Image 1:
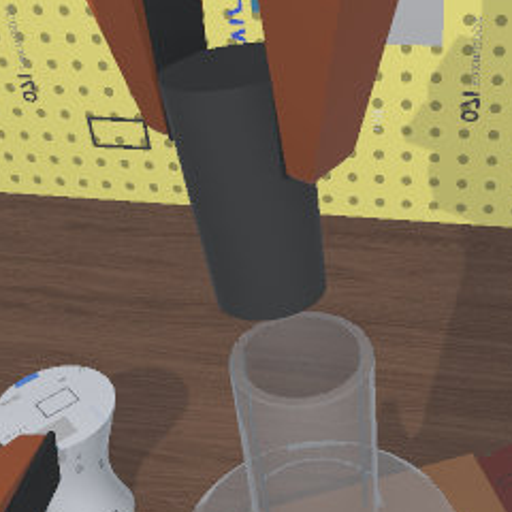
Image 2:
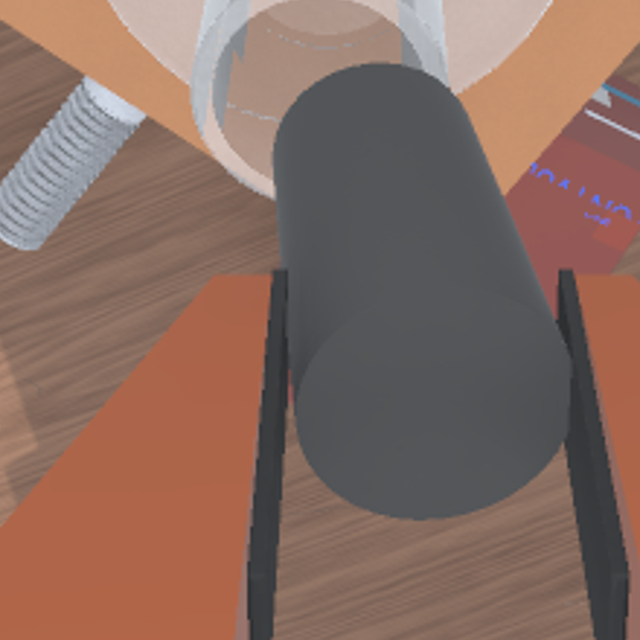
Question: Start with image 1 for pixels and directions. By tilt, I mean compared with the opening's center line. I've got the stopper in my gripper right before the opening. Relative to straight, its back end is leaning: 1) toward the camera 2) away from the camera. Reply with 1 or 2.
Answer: 2

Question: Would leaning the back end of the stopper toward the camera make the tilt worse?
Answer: No

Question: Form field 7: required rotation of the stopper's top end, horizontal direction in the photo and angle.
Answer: Right, 3°

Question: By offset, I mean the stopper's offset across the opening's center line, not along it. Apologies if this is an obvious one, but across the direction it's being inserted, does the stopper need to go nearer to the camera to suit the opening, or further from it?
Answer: nearer

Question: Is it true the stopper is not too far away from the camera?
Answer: No

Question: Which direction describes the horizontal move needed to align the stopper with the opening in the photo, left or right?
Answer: Right
